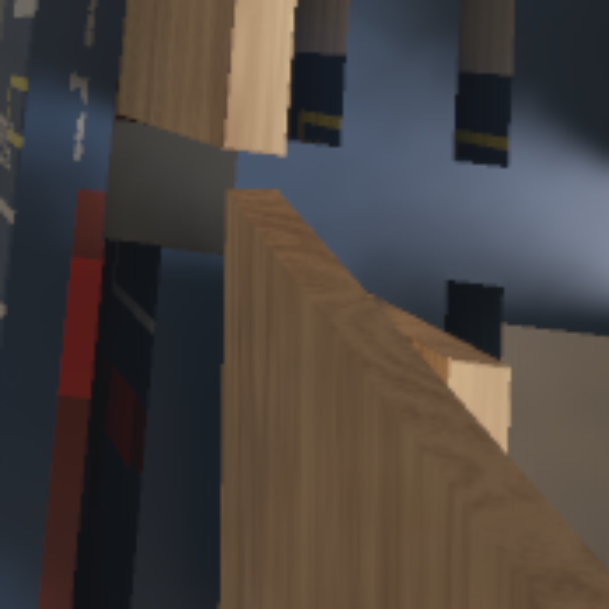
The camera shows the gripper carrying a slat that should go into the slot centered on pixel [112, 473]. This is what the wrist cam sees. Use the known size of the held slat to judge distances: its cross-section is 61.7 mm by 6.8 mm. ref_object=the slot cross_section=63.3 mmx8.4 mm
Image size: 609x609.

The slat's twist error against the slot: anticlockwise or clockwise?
The twist error is anticlockwise.
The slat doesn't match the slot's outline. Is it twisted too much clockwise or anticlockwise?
anticlockwise
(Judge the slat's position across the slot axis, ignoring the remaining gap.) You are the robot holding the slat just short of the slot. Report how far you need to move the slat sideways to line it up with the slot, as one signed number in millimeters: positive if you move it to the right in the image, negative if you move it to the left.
-15.4 mm
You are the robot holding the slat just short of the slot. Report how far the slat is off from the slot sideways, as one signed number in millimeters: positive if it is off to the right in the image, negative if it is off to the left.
+15.4 mm
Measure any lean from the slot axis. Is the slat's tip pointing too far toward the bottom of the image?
No
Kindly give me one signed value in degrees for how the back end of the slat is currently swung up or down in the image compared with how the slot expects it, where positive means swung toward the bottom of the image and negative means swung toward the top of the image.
+11°
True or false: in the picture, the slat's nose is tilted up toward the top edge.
True
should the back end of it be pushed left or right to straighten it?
right
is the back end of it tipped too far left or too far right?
left
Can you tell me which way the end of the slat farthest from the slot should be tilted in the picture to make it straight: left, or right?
Right
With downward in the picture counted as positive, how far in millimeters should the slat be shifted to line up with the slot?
+11.0 mm
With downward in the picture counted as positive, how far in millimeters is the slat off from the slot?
-11.0 mm
